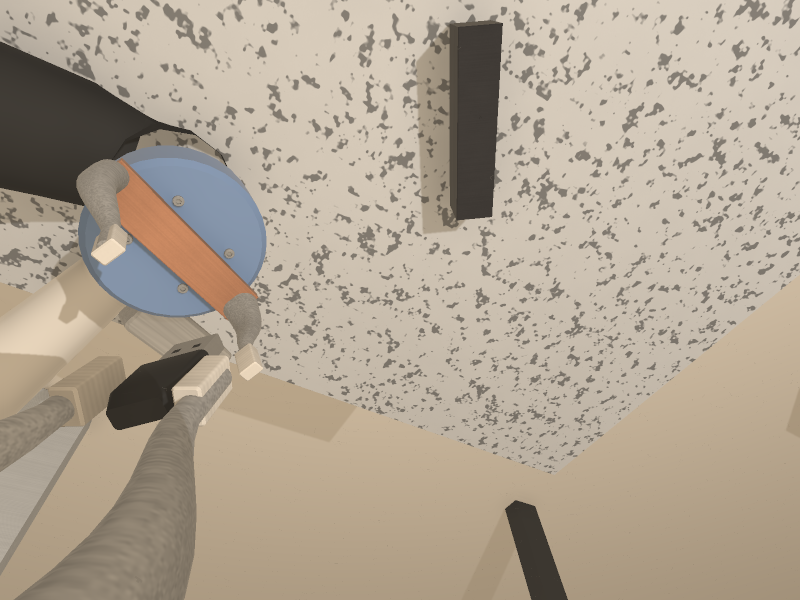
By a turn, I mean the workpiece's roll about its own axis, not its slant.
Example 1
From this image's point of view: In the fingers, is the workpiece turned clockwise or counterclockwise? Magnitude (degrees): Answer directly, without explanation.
Counterclockwise, 15.5°
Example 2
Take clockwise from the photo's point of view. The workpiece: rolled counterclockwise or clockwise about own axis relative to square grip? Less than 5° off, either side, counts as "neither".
Counterclockwise
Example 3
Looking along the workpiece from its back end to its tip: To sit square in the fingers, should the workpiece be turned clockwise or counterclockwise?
Clockwise
